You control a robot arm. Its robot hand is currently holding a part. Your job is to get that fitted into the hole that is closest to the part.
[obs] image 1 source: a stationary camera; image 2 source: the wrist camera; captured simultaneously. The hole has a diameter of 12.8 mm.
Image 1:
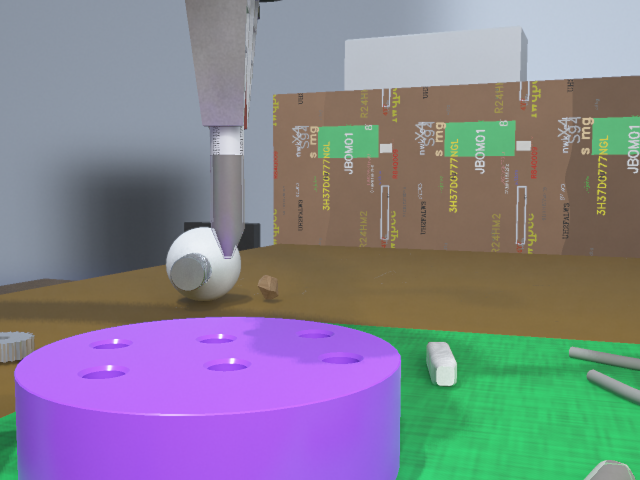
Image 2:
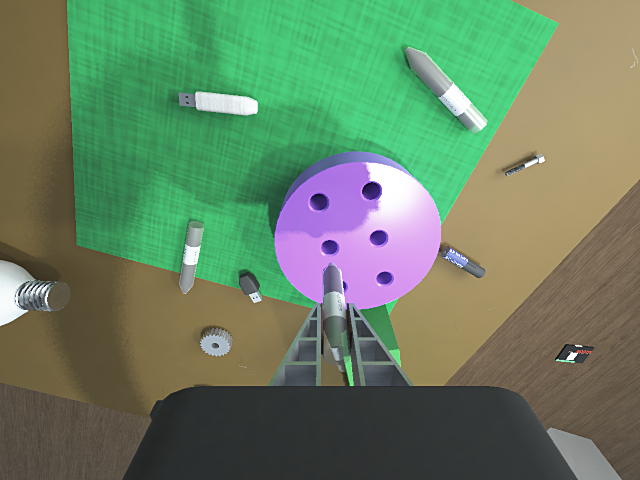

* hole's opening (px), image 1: [216, 338]
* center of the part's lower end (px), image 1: [227, 258]
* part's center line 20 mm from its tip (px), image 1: [227, 204]
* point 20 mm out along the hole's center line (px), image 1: [216, 285]
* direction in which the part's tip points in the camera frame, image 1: [0.00, 1.00, 0.08]
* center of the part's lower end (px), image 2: [331, 264]
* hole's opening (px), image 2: [329, 248]
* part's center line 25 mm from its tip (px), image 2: [332, 286]
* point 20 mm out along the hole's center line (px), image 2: [330, 262]
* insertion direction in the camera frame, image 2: [0.00, -0.46, 0.89]
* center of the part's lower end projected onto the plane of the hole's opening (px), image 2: [329, 243]
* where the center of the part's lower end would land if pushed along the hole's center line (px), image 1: [228, 338]
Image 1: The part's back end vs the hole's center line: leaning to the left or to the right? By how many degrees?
0 deg
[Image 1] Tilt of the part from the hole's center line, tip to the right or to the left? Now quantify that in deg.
0 deg
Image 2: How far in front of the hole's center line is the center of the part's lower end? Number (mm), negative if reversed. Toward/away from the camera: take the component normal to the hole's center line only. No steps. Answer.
4
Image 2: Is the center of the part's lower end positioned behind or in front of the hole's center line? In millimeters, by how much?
4 mm in front
